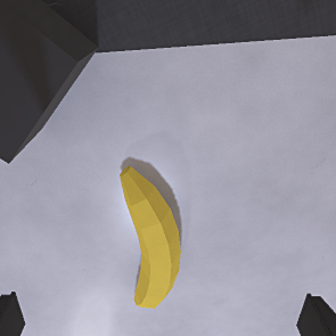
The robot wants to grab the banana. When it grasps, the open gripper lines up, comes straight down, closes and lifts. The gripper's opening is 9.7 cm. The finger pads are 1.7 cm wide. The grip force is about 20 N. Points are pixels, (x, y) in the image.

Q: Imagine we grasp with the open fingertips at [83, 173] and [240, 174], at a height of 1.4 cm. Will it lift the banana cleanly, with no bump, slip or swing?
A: No
